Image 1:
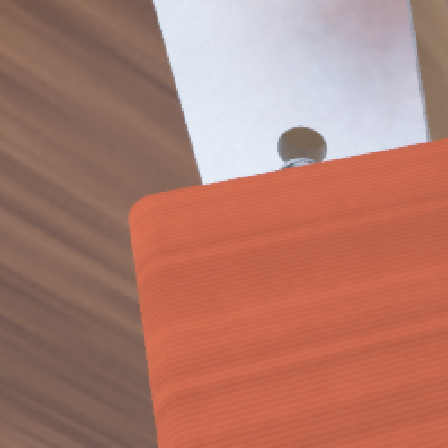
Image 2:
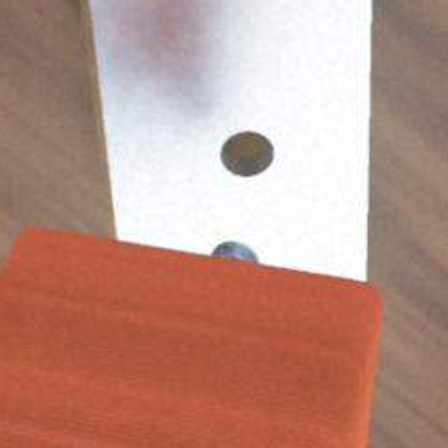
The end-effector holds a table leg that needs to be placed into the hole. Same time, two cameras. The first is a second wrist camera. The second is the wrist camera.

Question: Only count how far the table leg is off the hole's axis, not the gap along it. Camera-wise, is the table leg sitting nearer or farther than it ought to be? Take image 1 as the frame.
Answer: nearer
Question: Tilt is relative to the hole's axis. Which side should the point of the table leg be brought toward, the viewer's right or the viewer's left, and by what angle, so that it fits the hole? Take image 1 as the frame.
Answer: The viewer's right, 15°
